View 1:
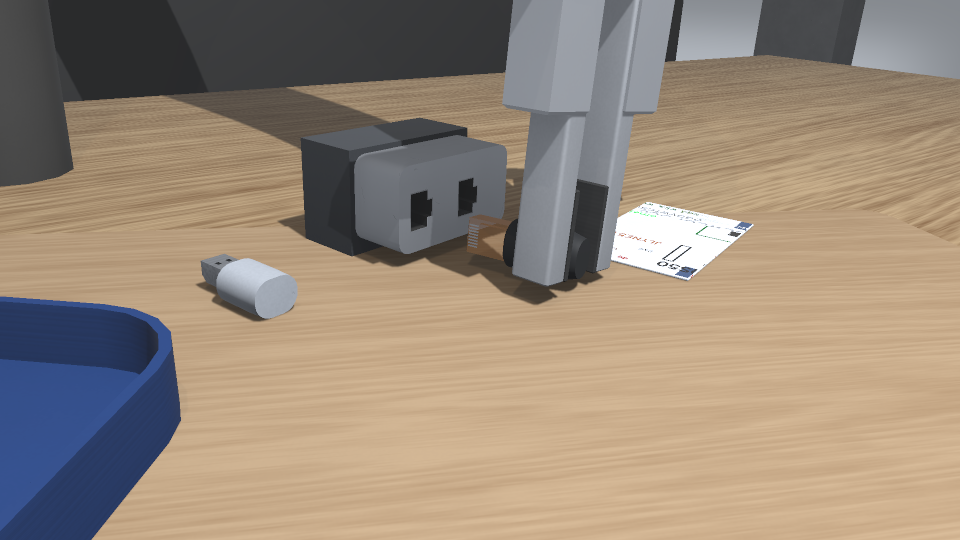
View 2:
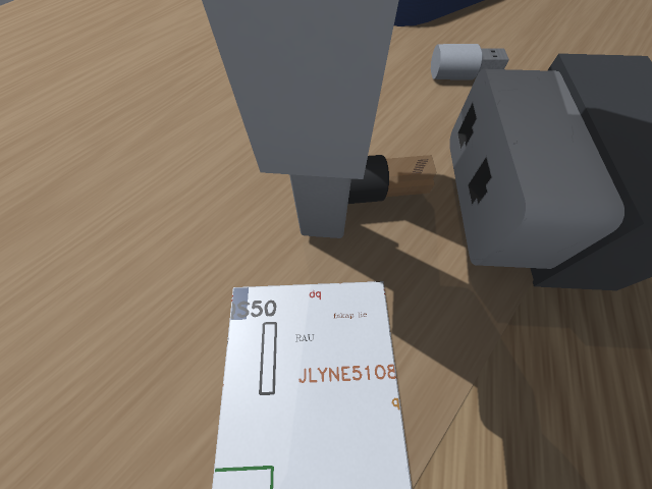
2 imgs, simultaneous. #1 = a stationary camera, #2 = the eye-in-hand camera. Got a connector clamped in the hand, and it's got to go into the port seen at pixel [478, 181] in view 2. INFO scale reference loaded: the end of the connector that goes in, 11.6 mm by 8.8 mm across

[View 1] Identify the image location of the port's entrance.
[465, 197]

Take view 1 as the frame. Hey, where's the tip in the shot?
[472, 232]

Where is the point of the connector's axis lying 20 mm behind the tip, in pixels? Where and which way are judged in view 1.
[526, 245]

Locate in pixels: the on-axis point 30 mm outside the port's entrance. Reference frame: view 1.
[536, 217]

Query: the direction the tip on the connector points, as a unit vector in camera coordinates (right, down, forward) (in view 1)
[-0.85, -0.23, 0.47]

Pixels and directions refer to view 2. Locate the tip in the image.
[428, 174]

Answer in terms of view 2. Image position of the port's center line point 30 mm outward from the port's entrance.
[374, 177]

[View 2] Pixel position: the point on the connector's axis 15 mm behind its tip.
[383, 178]

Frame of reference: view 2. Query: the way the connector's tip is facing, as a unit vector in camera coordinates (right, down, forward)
[0.99, -0.09, 0.04]

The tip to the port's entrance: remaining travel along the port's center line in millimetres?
11 mm

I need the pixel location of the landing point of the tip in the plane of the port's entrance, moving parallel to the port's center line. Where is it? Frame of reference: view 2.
[463, 175]

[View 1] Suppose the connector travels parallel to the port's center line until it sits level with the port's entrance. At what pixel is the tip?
[447, 224]

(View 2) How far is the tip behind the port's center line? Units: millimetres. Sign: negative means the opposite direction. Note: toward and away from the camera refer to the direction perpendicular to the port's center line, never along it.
12

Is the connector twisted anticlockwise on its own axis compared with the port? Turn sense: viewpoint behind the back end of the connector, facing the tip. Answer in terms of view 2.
No

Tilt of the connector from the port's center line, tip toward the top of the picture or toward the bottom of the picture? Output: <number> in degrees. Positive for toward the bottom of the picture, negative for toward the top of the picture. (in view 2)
-7

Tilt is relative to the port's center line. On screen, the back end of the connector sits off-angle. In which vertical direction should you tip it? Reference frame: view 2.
Up

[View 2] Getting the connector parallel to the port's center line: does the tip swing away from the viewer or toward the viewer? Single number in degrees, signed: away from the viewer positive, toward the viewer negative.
-6

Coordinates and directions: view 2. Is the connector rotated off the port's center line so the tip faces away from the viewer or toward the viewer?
Away

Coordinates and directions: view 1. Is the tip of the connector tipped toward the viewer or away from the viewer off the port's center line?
Toward
